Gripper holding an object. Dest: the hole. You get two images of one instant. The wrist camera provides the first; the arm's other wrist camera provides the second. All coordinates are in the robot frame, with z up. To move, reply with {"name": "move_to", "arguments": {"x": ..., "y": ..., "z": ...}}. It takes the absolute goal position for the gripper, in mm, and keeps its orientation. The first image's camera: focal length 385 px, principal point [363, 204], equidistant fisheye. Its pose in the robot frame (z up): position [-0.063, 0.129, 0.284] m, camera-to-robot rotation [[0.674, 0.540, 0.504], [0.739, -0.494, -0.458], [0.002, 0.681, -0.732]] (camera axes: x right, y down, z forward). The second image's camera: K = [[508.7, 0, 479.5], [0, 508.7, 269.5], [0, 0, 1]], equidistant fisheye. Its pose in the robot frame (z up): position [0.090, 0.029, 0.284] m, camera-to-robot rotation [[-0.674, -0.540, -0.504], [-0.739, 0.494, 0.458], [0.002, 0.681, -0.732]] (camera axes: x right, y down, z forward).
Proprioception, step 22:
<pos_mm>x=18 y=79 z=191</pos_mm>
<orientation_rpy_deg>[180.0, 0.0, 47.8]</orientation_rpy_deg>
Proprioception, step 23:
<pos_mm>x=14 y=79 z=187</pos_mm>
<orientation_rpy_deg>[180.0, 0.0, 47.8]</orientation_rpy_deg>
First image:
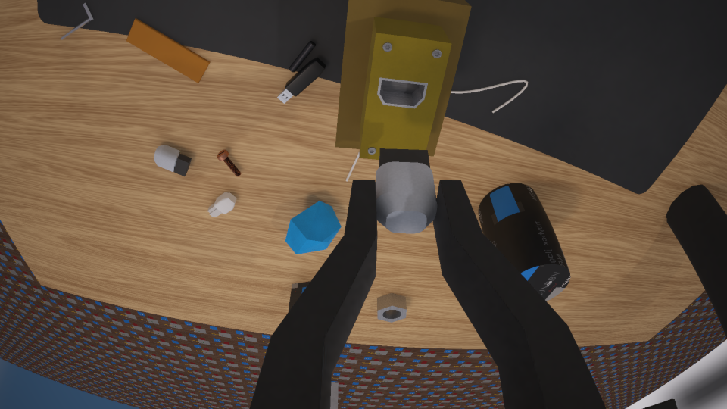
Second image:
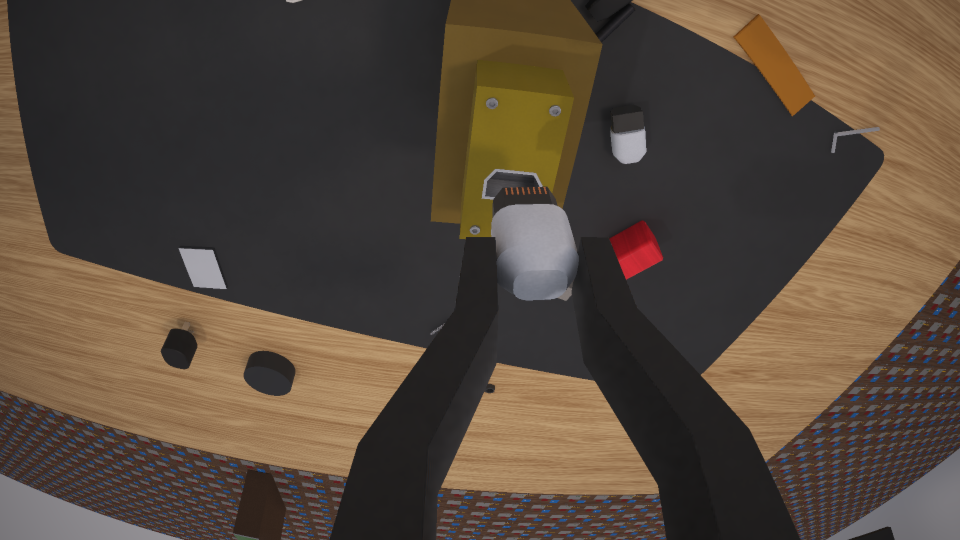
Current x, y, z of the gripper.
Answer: x=14 y=79 z=187

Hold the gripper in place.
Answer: {"name": "move_to", "arguments": {"x": 14, "y": 79, "z": 187}}

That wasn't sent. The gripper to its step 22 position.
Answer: {"name": "move_to", "arguments": {"x": 18, "y": 79, "z": 191}}
